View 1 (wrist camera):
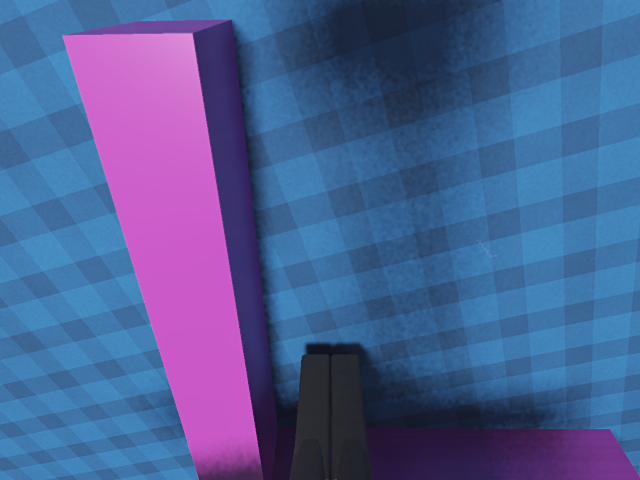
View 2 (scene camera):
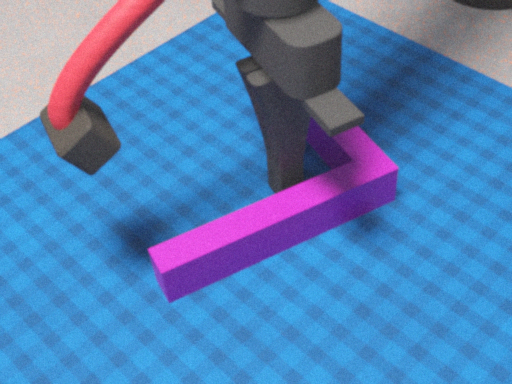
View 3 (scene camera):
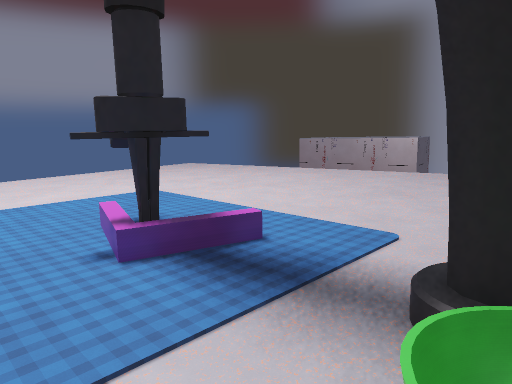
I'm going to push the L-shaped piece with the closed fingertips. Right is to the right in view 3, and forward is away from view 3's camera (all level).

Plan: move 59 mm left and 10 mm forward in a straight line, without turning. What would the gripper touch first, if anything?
The L-shaped piece
